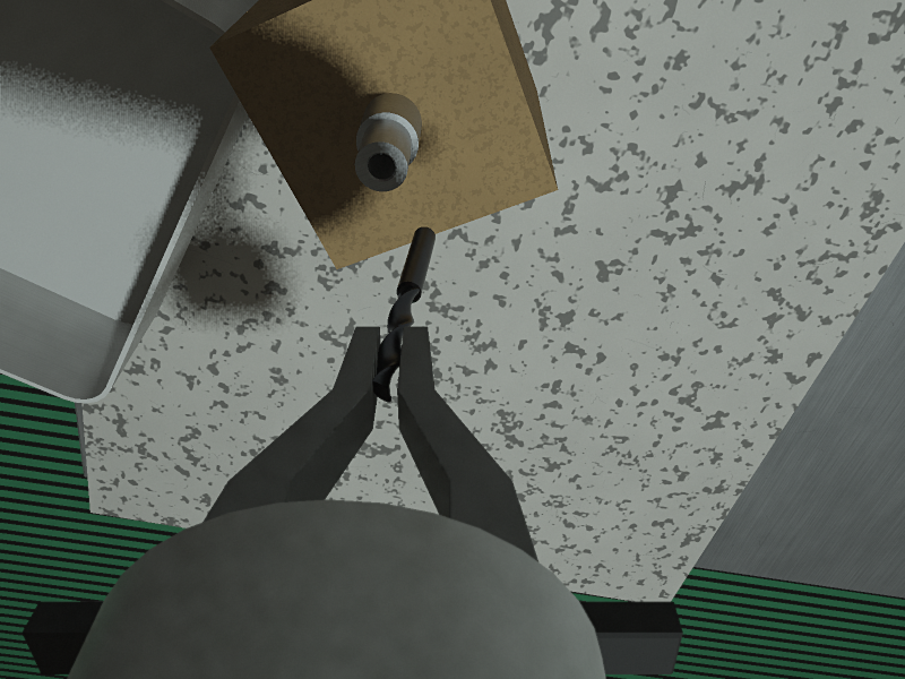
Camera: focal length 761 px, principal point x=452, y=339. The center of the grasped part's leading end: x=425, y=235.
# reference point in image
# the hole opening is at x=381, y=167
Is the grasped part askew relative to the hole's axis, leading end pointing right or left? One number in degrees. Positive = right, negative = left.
4

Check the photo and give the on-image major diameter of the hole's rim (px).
28 px

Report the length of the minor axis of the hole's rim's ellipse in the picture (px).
25 px

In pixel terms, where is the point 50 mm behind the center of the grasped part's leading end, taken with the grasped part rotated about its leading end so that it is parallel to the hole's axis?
x=413, y=340

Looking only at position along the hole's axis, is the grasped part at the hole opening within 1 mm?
No

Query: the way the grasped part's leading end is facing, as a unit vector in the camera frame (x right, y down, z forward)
[0.10, -0.55, 0.83]

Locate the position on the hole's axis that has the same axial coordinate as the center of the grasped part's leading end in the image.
x=373, y=197

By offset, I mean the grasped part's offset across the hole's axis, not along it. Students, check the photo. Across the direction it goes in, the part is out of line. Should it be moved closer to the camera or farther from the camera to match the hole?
Closer

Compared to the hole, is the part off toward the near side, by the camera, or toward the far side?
Toward the far side, 8.4 mm.

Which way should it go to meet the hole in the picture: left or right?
Left

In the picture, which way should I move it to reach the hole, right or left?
left

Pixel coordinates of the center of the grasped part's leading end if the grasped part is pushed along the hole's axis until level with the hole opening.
x=428, y=203

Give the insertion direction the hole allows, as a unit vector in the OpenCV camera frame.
[0.02, -0.58, 0.81]

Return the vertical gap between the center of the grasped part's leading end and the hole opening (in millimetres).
20.7 mm

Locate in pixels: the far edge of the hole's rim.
x=379, y=179

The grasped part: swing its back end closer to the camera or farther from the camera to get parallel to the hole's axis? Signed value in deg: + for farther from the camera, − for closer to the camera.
1
